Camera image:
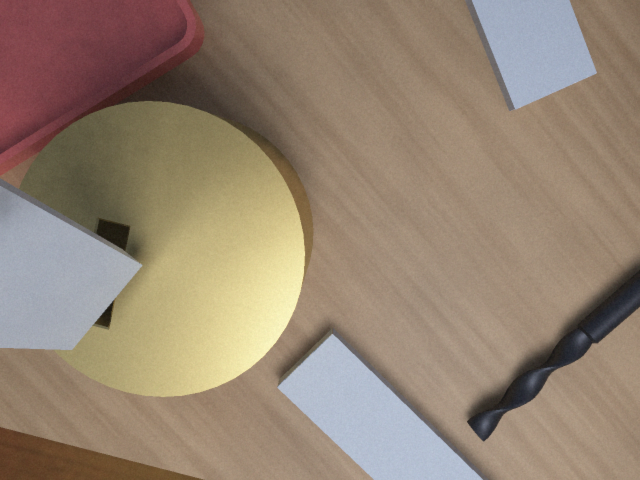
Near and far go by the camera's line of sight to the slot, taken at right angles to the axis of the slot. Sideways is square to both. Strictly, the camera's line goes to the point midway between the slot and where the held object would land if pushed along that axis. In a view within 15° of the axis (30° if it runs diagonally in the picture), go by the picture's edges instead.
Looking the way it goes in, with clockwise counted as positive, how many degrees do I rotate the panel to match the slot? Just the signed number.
-23
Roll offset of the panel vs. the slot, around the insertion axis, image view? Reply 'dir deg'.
cw 23
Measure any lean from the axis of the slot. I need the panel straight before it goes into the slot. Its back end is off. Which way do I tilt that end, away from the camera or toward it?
Away from the camera.
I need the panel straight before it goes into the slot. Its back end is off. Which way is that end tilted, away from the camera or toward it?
Toward the camera.
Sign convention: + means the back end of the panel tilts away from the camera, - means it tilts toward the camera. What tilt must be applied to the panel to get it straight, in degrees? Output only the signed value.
+12
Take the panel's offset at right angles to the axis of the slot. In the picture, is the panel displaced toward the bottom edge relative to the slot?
Yes
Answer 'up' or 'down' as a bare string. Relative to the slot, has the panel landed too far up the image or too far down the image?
down
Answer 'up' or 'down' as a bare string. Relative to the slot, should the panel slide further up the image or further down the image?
up
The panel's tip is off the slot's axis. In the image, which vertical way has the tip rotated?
Down
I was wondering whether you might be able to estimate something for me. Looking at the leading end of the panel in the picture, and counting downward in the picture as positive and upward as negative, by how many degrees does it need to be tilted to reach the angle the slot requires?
-16°
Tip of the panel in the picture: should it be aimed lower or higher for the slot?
higher
